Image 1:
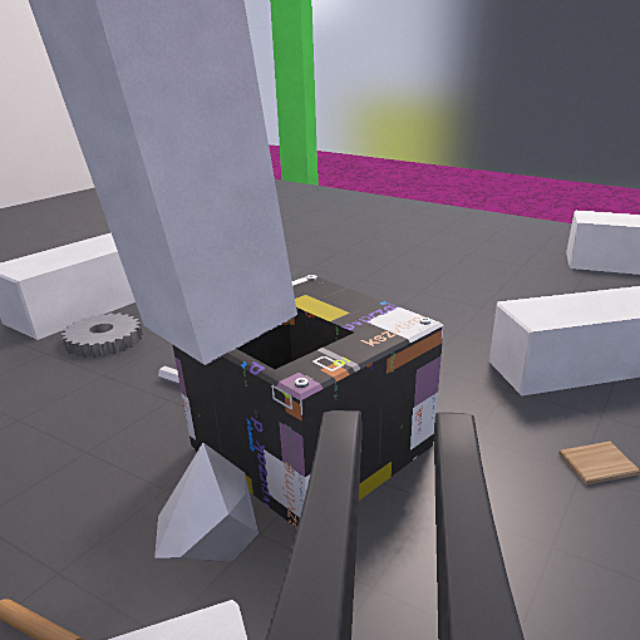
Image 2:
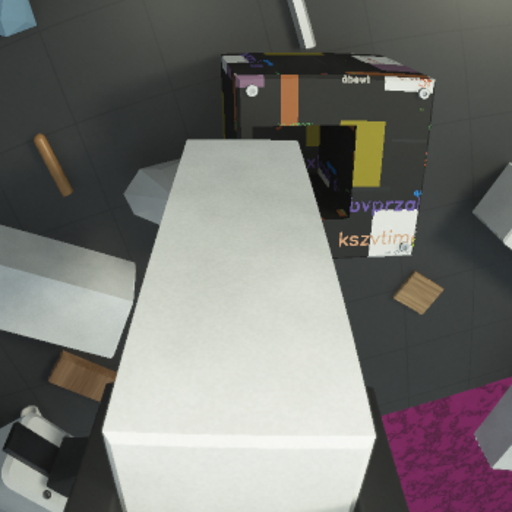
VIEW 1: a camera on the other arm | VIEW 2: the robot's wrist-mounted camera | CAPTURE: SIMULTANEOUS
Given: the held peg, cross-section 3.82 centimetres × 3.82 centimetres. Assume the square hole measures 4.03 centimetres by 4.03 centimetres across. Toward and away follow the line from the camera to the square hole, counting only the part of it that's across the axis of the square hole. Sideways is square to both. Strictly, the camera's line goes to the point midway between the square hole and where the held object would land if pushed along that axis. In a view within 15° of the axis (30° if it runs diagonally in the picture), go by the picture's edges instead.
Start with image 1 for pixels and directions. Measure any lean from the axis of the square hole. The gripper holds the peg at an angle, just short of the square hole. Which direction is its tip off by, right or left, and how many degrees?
Right, 6 degrees
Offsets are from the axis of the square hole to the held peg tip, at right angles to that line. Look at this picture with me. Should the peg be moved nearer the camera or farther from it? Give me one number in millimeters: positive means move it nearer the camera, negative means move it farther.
-14 mm
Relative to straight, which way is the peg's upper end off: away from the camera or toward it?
Its upper end is off toward the camera.
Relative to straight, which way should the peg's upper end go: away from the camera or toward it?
Its upper end should go away from the camera.
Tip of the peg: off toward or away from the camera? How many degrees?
Away, 4°
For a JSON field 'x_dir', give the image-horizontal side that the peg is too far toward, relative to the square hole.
left
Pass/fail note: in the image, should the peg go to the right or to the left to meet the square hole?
To the right
